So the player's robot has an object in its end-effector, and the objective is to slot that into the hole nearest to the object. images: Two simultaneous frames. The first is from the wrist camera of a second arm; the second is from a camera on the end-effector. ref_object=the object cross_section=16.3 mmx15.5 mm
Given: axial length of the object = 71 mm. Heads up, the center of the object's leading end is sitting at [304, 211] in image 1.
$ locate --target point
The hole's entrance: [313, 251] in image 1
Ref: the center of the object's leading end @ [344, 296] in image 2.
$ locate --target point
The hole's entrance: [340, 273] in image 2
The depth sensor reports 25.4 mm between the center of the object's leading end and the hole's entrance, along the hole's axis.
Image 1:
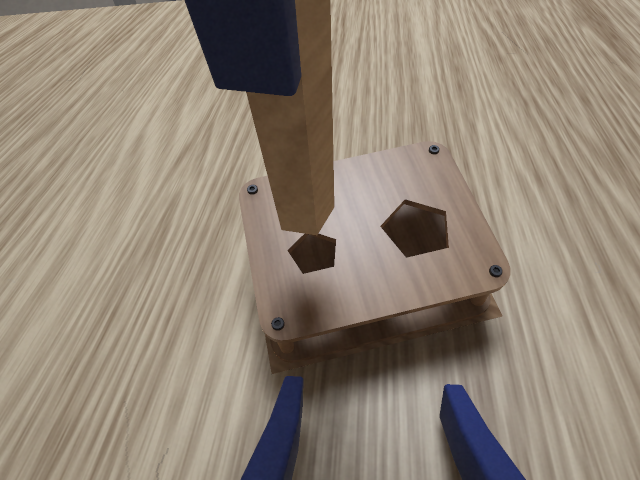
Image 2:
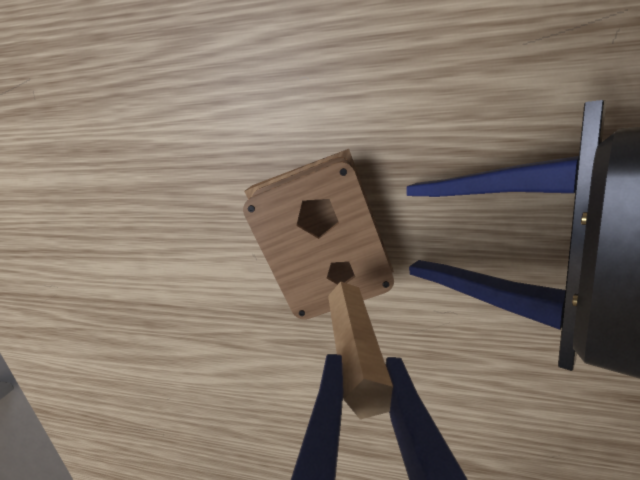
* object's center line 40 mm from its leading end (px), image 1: [289, 108]
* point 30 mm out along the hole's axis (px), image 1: [305, 197]
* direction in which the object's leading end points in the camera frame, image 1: [0.04, 0.45, 0.89]
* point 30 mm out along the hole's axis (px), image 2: [342, 299]
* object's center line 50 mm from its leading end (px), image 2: [360, 358]
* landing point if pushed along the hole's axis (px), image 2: [342, 274]
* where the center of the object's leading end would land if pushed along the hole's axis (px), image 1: [311, 254]
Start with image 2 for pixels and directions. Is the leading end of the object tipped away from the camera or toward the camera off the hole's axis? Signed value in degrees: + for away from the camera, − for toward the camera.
1
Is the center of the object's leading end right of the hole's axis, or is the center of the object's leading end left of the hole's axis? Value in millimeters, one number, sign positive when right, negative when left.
1
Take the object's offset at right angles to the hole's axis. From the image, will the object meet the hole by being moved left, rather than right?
Yes
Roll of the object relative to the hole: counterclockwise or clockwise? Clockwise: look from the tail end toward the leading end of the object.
clockwise
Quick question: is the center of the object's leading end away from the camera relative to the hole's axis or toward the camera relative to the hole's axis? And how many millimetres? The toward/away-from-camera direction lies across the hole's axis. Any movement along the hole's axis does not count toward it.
away, 1 mm
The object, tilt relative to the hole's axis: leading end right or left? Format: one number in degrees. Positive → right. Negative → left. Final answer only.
-4
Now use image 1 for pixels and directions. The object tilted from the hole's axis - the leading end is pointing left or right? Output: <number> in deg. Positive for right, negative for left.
0
